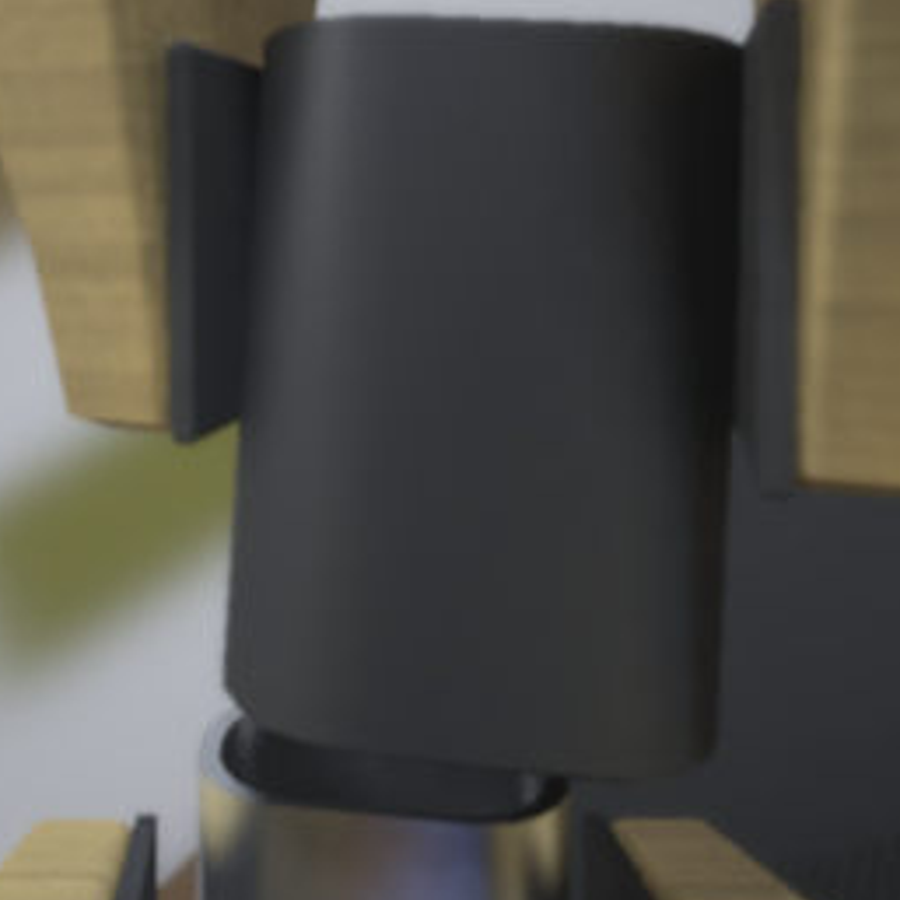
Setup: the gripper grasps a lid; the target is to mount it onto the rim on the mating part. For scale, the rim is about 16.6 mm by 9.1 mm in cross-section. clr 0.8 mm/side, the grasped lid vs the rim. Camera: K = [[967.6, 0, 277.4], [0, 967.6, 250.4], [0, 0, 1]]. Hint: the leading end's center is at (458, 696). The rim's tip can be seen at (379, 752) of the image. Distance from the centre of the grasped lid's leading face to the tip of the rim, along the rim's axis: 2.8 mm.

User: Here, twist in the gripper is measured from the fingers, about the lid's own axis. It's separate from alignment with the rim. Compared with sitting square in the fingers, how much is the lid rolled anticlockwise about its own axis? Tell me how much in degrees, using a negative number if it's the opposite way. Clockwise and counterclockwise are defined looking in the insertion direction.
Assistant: 16.3
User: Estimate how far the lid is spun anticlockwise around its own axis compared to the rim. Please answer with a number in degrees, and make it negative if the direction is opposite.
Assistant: 4.7
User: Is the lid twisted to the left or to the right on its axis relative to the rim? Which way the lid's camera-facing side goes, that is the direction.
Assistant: Right
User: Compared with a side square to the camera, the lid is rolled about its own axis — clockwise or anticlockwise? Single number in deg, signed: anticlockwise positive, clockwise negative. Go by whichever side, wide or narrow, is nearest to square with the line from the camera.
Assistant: 6.7
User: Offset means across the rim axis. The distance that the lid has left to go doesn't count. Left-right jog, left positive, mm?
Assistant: 3.5 mm
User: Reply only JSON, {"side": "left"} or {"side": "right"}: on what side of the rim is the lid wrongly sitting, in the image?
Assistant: {"side": "right"}
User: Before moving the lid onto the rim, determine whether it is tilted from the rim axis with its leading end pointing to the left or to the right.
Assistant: Left
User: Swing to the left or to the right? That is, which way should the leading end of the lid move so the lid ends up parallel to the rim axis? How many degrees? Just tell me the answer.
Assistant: 3.5° right
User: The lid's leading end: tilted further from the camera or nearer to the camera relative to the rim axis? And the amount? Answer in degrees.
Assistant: 5.4° nearer
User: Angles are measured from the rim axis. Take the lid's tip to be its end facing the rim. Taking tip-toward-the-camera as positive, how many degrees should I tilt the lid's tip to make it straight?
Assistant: -5.4 degrees
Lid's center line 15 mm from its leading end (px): (477, 360)
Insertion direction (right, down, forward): [0.01, 1.00, 0.05]
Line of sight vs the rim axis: 59.9°
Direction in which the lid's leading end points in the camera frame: [-0.07, 1.00, -0.04]
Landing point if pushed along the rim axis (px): (458, 758)
